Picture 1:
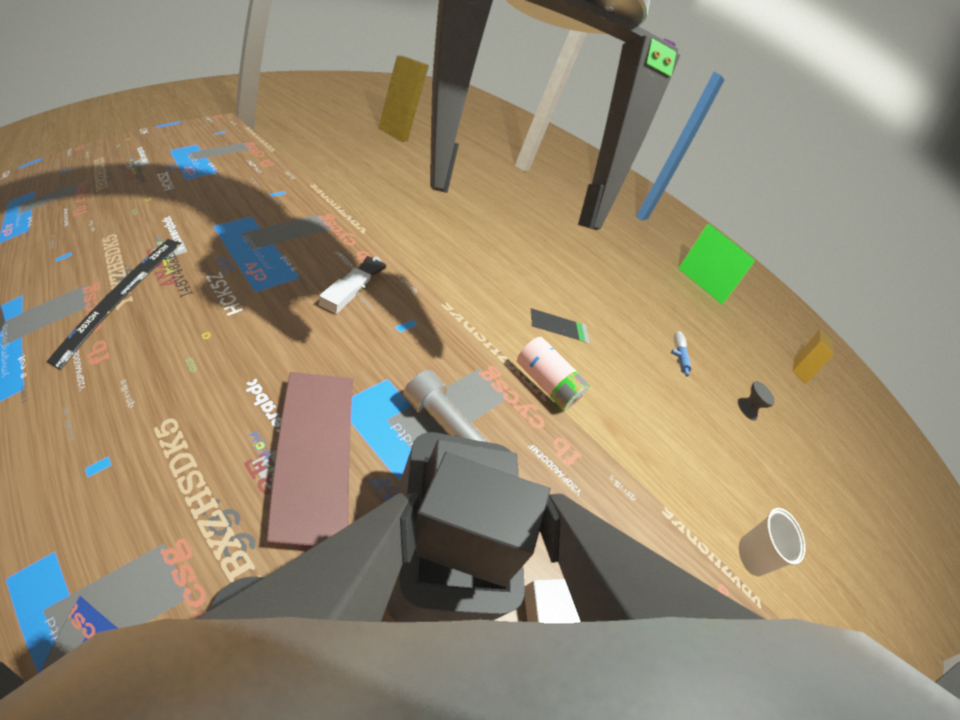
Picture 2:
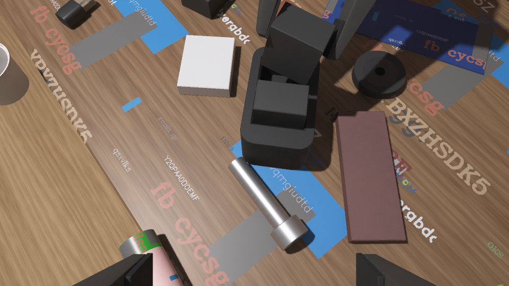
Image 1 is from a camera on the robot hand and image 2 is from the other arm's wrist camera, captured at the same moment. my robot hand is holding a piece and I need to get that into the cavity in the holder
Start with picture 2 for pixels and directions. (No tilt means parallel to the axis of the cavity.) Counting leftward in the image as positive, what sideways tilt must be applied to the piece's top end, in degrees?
8°

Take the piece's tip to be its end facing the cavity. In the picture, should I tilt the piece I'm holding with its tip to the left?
No

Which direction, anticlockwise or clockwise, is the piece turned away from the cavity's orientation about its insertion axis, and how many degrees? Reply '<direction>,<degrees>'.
clockwise,18

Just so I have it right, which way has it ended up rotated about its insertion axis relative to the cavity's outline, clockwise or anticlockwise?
Clockwise

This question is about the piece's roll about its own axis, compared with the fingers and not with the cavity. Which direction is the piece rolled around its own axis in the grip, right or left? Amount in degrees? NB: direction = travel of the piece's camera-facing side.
Left, 18°

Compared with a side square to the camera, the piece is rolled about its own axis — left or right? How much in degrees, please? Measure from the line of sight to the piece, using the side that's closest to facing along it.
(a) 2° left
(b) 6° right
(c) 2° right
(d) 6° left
d

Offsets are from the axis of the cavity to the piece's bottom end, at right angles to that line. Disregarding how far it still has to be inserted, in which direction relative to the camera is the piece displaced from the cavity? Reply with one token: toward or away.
toward
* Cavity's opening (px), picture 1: (464, 557)
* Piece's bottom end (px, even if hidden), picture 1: (468, 544)
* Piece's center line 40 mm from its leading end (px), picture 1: (487, 500)
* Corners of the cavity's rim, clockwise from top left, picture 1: (422, 525), (505, 535), (507, 588), (418, 581)
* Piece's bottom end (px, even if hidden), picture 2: (289, 63)
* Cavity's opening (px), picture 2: (284, 73)
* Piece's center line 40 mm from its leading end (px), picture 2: (304, 25)
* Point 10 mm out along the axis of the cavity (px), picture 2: (285, 65)
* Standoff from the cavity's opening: 13.6 mm
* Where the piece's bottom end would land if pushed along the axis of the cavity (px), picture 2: (287, 74)
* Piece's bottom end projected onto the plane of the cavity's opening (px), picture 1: (459, 555)

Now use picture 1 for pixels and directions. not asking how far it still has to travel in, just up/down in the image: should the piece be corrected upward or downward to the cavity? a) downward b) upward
a

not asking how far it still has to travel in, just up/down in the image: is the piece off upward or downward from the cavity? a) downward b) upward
b
